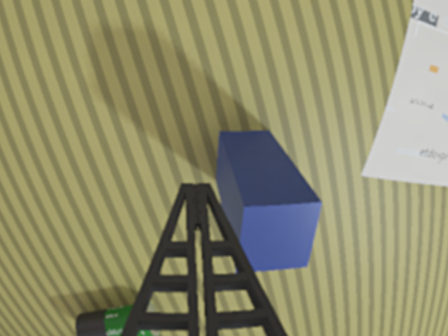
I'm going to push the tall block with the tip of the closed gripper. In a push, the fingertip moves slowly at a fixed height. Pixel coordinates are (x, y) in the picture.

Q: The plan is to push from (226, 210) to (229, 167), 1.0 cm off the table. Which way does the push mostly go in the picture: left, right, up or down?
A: up

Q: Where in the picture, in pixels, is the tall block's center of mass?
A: (257, 189)

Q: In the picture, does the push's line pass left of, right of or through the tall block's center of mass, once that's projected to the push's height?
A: Left of it

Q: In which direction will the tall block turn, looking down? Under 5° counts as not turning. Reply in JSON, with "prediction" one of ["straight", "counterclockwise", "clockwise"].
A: {"prediction": "clockwise"}
